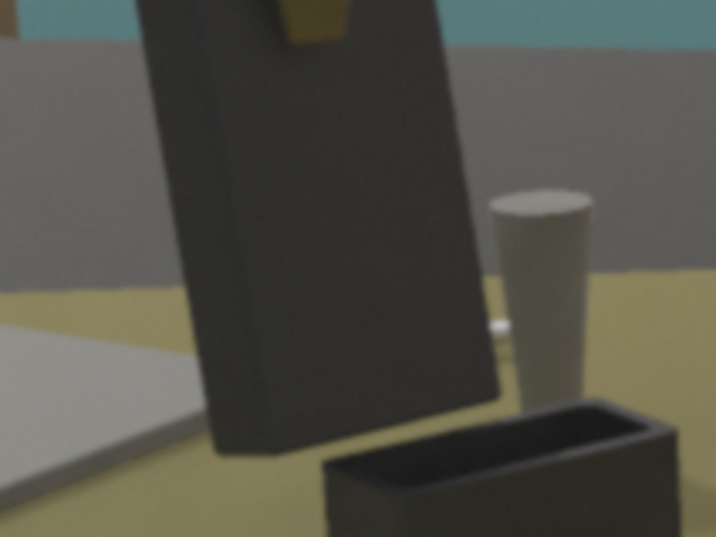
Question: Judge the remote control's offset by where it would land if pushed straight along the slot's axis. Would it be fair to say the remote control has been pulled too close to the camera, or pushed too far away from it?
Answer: pushed
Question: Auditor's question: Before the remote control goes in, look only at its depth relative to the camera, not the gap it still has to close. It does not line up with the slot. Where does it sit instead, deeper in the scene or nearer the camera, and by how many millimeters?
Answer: Deeper in the scene, 7 mm
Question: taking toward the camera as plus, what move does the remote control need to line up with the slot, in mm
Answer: +7 mm
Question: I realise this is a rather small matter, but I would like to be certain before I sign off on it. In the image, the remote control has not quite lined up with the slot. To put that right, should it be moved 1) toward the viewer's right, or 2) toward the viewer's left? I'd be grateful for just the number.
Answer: 1
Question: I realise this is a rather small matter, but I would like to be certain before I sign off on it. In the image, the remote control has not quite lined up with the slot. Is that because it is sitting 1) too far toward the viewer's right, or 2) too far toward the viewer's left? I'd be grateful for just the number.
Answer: 2
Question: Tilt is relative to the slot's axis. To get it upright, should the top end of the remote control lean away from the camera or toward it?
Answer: toward
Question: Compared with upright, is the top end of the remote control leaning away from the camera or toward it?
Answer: away
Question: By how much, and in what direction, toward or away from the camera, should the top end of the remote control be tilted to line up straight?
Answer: 10° toward the camera
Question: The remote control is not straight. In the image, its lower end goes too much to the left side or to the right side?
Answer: right
